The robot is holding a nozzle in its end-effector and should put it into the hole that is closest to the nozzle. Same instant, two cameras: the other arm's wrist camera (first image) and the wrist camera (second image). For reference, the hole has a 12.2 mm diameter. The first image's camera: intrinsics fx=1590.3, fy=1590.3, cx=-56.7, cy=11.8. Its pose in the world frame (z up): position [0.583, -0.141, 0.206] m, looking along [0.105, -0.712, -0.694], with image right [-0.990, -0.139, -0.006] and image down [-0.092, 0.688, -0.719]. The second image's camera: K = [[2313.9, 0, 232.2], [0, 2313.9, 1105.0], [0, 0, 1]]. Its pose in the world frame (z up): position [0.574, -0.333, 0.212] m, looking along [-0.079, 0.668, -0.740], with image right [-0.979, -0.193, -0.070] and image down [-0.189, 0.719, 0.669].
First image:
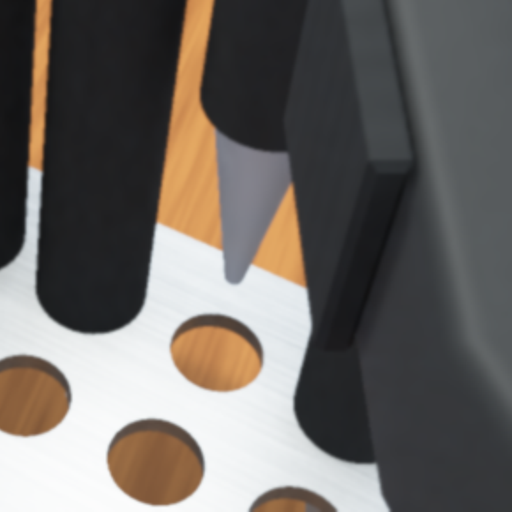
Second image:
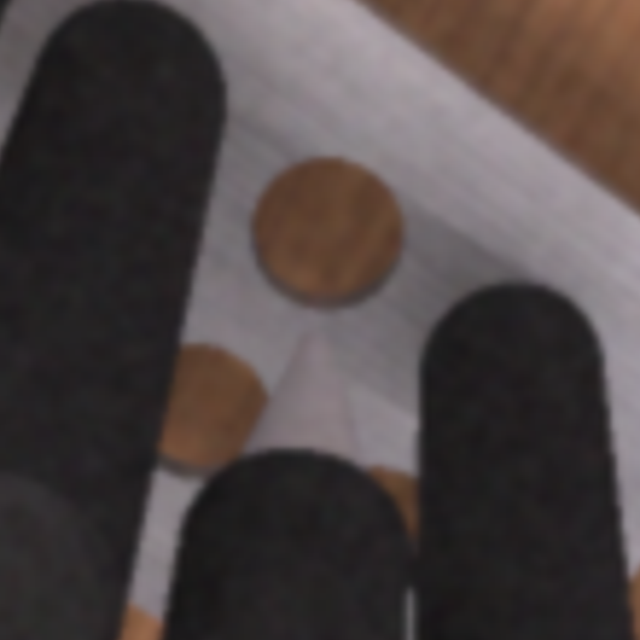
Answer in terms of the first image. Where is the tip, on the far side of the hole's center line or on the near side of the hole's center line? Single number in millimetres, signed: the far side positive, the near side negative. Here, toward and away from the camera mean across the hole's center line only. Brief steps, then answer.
The first image: tip at [233, 277], hole at [216, 352]
The second image: tip at [315, 344], hole at [327, 235]
Let g be the gap along the axis, d the offset away from the first image's camera, and s the offset to the right in the first image
s ≈ 0.3 mm
In the first image it looks 9.2 mm out along the axis: 0.57 g + 0.82 d = 9.2
In the second image it looks 7.5 mm out along the axis: 0.37 g - 0.9 d + 0.25 s = 7.5
Solving: g = 17.6 mm, d = -1.0 mm
Final answer: -1.0

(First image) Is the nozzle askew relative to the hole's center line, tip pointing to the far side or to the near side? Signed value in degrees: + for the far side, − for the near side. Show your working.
Tip at [233, 277]
30 mm back along its center line: [267, 110]
If it were straight, that would be at [267, 110]
The difference has a component of 0.0 px to the far side
At about 6.68 px/mm, that's 0.0 / 6.68 = 0.0 mm
Its rear end leans asin(0.0 / 30) = 0° that way
Final answer: 0
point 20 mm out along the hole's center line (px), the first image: [235, 257]
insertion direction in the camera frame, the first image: [0.01, 0.72, 0.69]
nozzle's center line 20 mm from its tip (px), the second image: [302, 471]
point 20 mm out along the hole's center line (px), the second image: [316, 343]
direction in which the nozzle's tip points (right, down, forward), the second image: [0.07, -0.67, 0.74]
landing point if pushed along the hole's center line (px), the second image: [325, 249]
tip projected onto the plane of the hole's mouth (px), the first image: [217, 359]

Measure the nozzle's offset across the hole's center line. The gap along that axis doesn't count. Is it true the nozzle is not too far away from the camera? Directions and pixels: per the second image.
No
